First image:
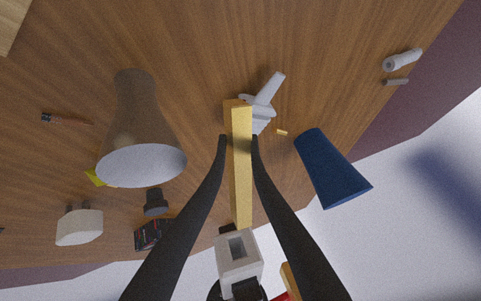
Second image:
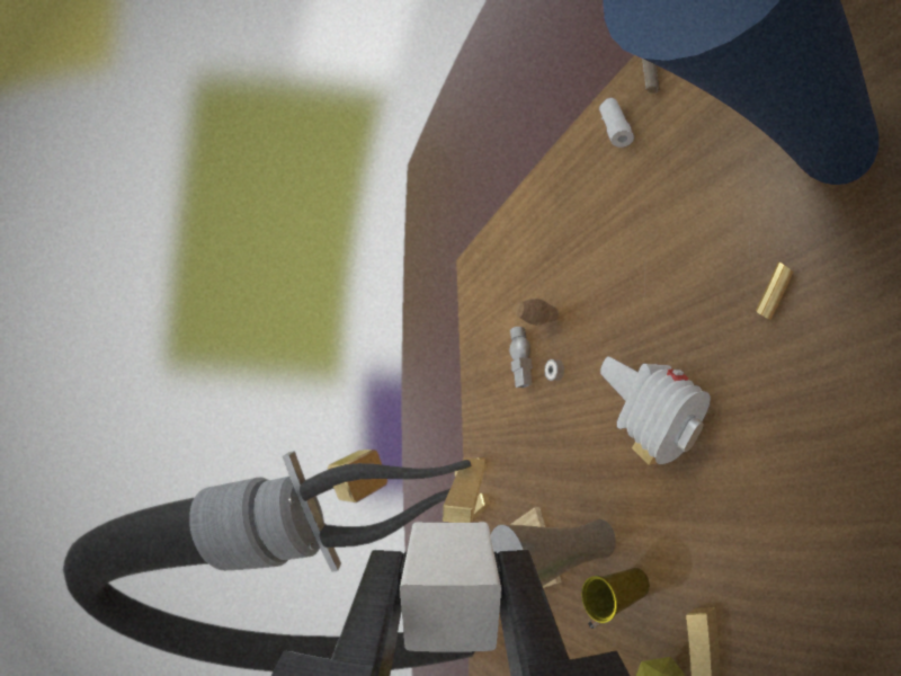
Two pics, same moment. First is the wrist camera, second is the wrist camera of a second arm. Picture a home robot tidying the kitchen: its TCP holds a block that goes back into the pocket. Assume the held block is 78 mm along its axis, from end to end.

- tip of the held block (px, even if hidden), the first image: (241, 220)
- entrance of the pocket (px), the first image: (237, 246)
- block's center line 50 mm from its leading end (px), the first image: (238, 154)
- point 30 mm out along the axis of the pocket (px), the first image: (237, 223)
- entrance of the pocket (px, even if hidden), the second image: (453, 551)
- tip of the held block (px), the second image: (457, 515)
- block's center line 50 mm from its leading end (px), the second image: (469, 479)
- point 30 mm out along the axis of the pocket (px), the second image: (453, 520)
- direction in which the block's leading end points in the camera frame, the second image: [-0.16, 0.00, -0.99]
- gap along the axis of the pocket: 29 mm
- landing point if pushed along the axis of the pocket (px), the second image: (458, 545)
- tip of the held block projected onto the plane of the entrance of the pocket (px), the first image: (240, 242)
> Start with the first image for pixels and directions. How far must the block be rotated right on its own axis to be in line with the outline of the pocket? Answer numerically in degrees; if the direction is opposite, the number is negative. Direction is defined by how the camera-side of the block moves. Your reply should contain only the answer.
-2.9
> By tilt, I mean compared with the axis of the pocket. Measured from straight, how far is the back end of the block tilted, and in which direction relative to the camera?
9.0°, away from the camera
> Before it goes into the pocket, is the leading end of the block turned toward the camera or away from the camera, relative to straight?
toward
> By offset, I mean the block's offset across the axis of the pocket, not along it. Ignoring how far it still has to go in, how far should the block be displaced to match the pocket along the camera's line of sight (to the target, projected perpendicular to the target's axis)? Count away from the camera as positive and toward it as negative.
-3 mm
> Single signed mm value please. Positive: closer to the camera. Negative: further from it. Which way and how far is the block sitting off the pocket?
-3
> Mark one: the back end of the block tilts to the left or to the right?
left
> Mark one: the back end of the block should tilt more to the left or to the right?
right
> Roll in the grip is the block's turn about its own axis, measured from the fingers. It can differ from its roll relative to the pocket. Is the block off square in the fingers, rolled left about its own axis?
no
